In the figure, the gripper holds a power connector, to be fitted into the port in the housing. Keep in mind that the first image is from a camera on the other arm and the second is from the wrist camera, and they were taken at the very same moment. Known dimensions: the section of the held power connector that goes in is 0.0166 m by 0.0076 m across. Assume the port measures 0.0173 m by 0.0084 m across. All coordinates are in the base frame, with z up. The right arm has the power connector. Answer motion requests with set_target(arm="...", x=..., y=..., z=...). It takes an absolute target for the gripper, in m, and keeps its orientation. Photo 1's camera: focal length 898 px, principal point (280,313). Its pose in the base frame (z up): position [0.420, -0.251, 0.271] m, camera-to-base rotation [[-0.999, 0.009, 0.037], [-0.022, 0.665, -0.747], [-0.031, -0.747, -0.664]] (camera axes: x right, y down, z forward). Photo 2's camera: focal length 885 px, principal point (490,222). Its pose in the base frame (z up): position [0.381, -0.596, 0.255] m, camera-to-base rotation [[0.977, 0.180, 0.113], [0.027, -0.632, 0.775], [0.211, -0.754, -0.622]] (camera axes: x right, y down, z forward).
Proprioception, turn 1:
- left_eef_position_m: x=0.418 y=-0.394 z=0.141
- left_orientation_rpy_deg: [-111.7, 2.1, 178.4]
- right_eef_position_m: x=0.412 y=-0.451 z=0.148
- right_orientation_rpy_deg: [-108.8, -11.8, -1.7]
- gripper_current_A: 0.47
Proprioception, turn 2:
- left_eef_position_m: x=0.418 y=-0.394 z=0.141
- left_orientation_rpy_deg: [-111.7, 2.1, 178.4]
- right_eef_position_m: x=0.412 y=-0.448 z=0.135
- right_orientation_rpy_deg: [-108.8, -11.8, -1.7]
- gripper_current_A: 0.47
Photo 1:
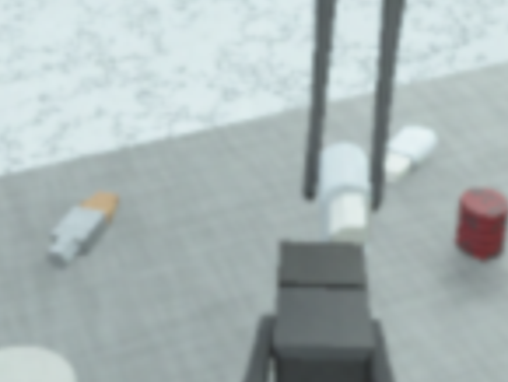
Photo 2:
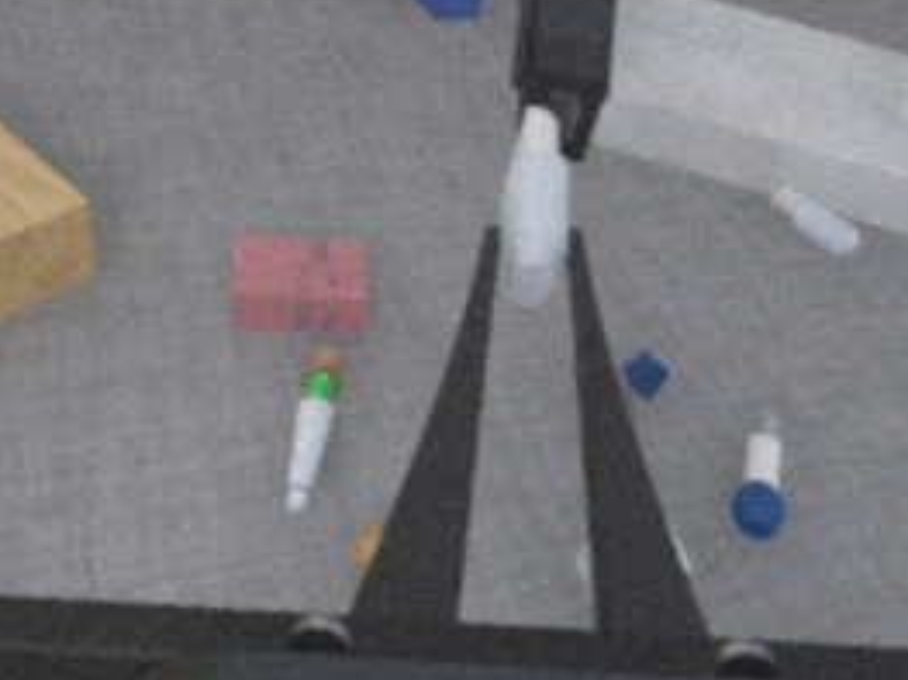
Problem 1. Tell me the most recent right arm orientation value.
[-108.8, -11.8, -1.7]
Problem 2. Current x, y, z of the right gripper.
x=0.412 y=-0.448 z=0.135
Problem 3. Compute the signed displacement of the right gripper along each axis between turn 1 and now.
x=0.000 y=0.003 z=-0.013
